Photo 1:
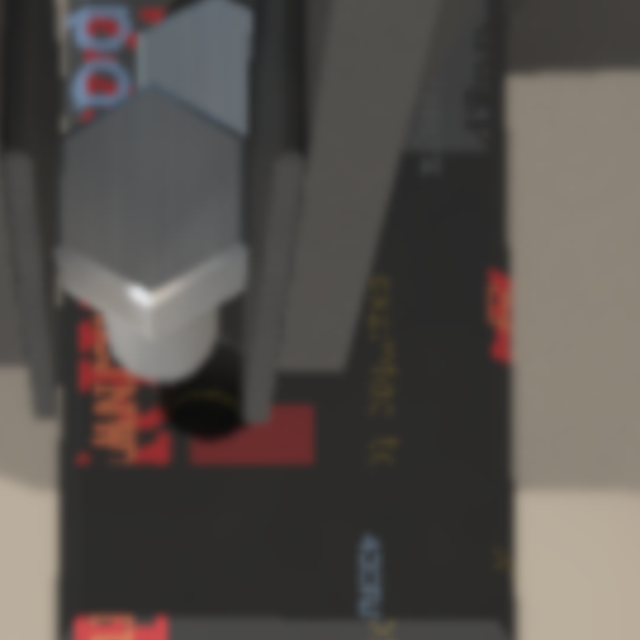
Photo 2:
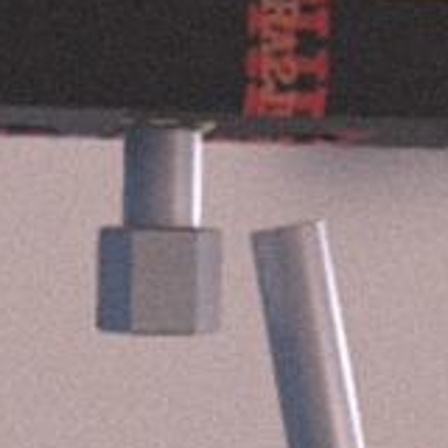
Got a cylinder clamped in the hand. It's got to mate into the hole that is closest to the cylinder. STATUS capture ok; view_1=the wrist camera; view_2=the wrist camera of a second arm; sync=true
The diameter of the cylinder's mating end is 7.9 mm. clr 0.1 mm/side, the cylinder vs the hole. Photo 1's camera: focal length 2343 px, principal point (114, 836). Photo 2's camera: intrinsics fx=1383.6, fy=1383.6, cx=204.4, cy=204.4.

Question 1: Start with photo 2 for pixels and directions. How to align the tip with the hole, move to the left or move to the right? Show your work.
Tip at (285, 226), hole at (304, 137)
Gap along the axis ≈ 9.2 mm
Pushed straight in, it lands at (286, 140)
Its miss has a component of 17.9 px to the left
Scale that way ≈ 9.51 px/mm
Offset = 17.9 / 9.51 = 1.9 mm
=> Right
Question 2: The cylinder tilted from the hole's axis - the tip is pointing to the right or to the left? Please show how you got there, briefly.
Tip at (285, 226)
20 mm back along its center line: (318, 411)
If it were straight, that would be at (282, 415)
The difference has a component of 35.9 px to the right
At about 9.44 px/mm, that's 35.9 / 9.44 = 3.8 mm
Its back end leans asin(3.8 / 20) = 11° that way, so its tip points to the left
=> Left
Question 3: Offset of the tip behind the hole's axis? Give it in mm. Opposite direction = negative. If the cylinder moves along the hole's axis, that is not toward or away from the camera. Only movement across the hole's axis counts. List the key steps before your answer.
Photo 2: tip at (285, 226), hole at (304, 137)
Photo 1: tip at (161, 325), hole at (208, 389)
Let g be the gap along the axis, d the offset away from photo 2's camera, and s the offset to the right in photo 2
s ≈ -1.9 mm
In photo 2 it looks 9.5 mm out along the axis: 1.0 g + 0.09 d = 9.5
In photo 1 it looks -3.8 mm across the axis (right is positive): -0.97 d + 0.26 s = -3.8
Solving: g = 9.2 mm, d = 3.4 mm
=> +3.4
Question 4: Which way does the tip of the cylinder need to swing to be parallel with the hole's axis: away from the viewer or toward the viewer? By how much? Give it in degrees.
Away, 3°
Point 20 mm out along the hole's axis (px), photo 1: (216, 279)
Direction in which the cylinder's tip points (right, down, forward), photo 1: [0.04, -0.01, 1.00]
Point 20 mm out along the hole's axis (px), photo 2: (301, 330)
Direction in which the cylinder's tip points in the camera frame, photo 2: [-0.18, -0.98, -0.01]
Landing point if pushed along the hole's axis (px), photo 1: (160, 374)
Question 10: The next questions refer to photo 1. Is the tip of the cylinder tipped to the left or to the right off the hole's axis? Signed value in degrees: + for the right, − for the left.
+1
